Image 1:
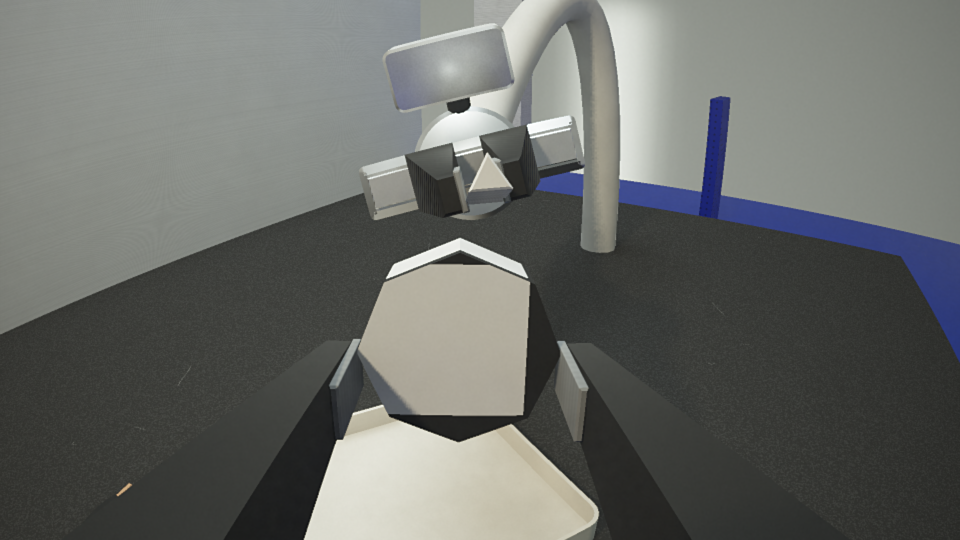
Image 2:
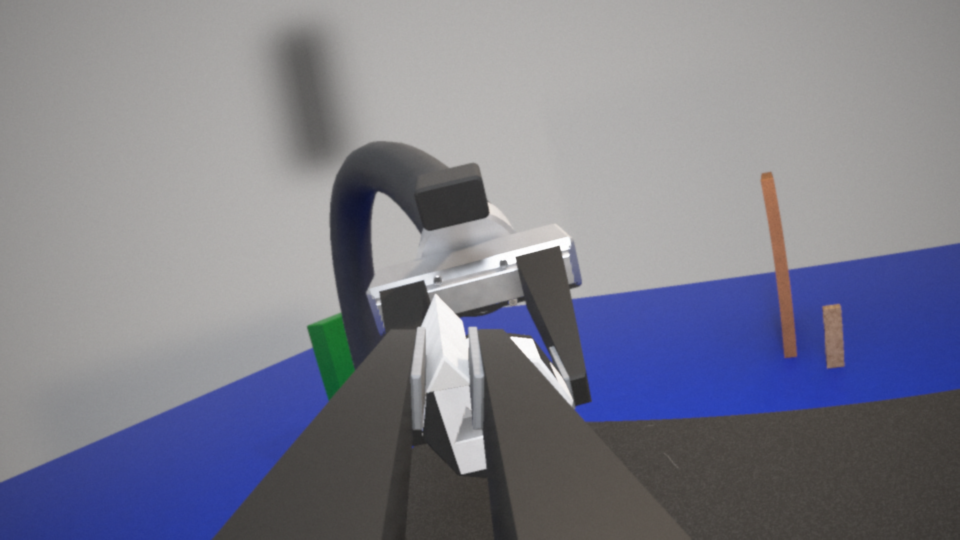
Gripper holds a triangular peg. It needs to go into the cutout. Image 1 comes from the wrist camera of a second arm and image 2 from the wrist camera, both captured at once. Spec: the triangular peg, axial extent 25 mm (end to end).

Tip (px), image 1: (489, 177)
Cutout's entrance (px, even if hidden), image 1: (488, 327)
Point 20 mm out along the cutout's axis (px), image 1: (484, 303)
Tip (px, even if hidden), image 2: (439, 313)
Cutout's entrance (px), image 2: (472, 428)
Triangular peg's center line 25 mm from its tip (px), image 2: (448, 377)
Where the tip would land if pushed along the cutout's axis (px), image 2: (439, 310)
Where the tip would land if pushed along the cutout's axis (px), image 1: (490, 177)
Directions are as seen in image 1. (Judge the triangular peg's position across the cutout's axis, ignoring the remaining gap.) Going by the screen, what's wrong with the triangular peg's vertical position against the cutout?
It's high
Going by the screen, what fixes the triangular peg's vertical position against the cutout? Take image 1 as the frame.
Bring it lower
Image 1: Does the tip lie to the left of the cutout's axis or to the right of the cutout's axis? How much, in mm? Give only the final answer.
Right, 0.3 mm
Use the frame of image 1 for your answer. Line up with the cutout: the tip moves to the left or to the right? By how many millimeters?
Left, 0.3 mm
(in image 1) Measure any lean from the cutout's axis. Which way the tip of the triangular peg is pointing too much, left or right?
It points too much to the right.
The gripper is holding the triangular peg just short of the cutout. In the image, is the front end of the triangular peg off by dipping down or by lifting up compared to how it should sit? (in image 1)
up
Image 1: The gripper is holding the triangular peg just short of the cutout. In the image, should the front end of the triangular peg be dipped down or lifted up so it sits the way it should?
down
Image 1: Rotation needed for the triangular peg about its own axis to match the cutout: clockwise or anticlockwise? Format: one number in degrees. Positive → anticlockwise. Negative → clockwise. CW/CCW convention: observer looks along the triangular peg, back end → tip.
6
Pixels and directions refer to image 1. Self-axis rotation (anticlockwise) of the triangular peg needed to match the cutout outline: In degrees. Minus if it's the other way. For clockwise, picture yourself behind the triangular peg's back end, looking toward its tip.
6
